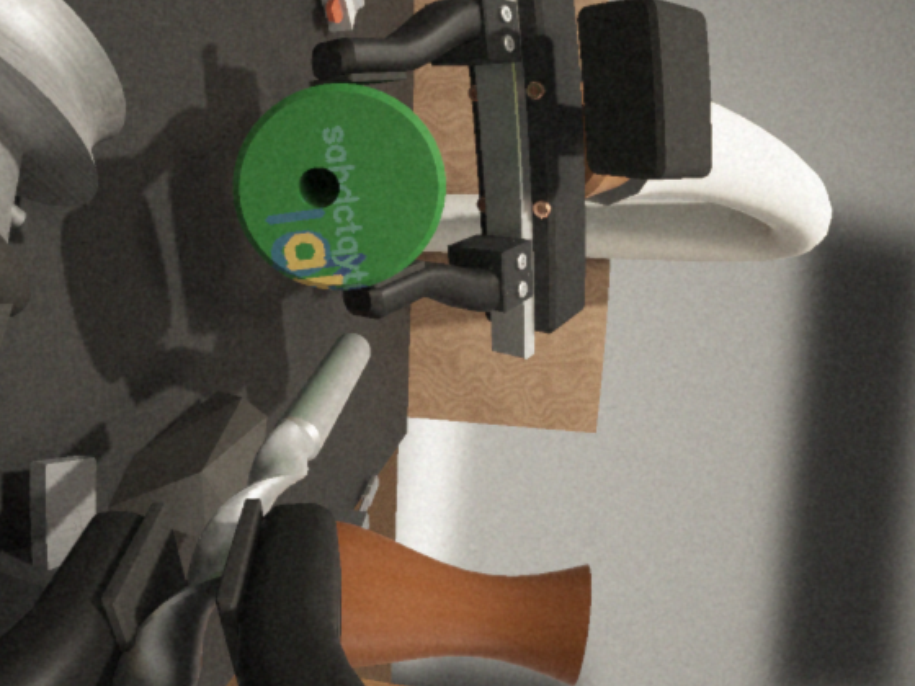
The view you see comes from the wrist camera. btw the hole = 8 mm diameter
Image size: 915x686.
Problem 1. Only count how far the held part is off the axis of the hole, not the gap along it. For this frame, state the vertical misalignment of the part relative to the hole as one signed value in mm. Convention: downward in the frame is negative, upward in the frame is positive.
-31.1 mm
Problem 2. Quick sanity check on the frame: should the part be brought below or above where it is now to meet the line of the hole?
Above
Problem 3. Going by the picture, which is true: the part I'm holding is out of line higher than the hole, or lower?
lower
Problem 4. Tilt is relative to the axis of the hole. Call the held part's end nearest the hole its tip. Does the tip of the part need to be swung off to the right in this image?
No.
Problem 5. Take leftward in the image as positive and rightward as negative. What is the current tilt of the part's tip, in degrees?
-11°
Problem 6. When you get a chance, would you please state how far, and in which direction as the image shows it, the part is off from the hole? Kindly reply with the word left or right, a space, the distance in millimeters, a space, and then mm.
right 6.1 mm
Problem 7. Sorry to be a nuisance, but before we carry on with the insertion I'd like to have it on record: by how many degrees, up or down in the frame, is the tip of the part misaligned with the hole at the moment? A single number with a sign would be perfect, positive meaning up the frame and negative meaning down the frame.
-2°
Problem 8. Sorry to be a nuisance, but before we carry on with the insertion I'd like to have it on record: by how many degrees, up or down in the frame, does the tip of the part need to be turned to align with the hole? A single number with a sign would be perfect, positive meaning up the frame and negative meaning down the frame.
+2°
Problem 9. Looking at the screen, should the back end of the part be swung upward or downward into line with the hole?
downward
